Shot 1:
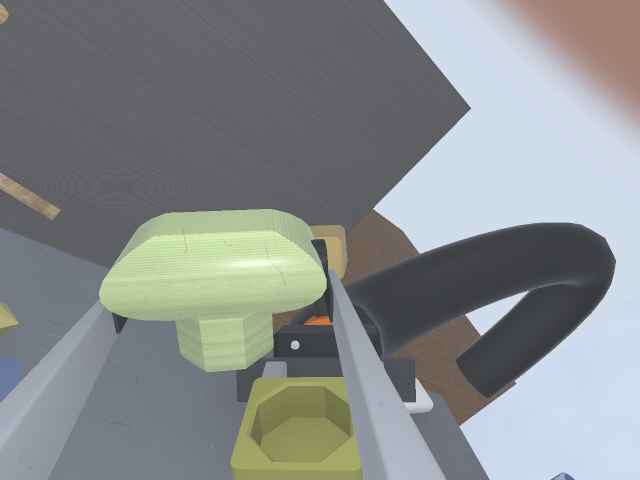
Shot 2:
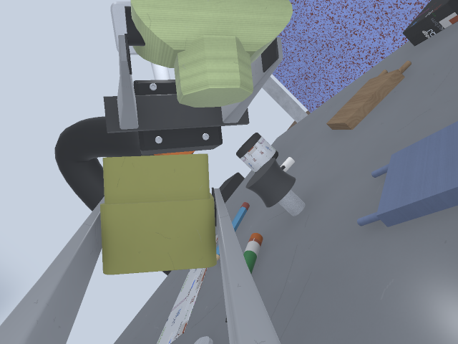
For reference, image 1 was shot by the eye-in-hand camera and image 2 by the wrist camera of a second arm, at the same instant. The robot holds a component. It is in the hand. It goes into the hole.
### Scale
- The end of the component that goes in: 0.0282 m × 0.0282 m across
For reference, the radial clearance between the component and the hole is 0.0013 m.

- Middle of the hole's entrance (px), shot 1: [301, 417]
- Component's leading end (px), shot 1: [229, 342]
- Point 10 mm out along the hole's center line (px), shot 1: [299, 392]
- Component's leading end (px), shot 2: [215, 98]
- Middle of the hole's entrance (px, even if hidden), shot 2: [161, 158]
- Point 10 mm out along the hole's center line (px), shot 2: [160, 134]
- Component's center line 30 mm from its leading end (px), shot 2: [207, 23]
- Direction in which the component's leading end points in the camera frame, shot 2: [0.11, 0.99, -0.02]
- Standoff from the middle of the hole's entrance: 22 mm
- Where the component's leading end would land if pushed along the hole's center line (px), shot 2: [217, 154]
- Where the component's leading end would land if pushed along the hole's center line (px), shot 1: [237, 396]
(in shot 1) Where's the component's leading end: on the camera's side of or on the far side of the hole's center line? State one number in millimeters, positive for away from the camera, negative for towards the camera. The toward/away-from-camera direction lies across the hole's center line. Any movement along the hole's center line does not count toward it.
15
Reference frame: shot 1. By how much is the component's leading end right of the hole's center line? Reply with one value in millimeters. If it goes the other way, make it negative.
-20
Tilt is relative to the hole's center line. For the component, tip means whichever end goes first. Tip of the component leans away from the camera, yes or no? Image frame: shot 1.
Yes
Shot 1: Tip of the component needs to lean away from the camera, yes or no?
No
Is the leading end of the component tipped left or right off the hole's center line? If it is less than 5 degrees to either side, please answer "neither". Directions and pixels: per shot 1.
neither
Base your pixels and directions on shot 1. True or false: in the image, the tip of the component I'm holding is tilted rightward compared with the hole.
False
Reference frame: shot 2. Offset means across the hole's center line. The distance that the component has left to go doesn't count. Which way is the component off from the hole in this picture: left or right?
right
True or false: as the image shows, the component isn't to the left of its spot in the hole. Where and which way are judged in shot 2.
True
